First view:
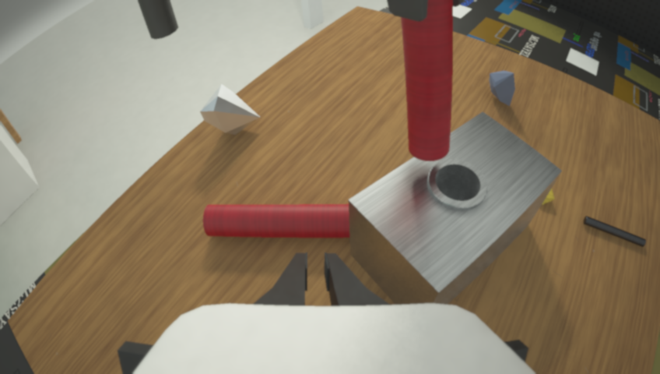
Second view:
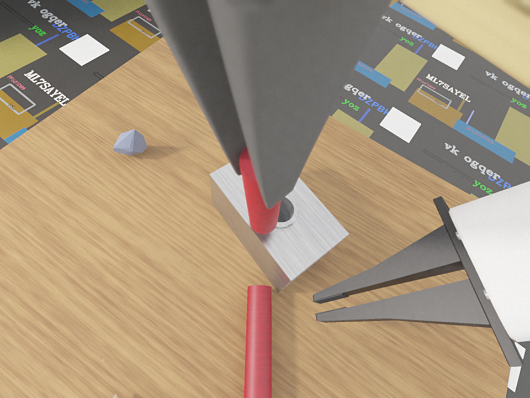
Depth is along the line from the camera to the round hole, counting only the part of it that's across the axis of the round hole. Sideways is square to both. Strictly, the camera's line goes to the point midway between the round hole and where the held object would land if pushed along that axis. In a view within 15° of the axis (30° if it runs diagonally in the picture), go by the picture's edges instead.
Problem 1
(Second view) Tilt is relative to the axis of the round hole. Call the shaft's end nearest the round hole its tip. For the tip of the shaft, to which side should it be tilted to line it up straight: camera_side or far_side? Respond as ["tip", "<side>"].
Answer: ["tip", "camera_side"]
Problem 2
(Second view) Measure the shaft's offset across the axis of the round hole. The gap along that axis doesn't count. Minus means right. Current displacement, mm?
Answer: 8.9 mm
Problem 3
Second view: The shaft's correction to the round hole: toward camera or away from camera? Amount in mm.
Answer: Away from camera, 19.1 mm.
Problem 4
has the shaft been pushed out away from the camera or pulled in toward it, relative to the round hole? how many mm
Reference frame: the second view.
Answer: pulled in toward the camera, 19.1 mm
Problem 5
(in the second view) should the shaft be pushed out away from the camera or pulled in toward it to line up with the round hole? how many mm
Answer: pushed out away from the camera, 19.1 mm
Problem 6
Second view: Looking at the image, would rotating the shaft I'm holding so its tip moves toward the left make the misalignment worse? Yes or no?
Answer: No
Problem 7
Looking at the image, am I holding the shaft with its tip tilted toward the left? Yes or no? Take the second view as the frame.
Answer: No
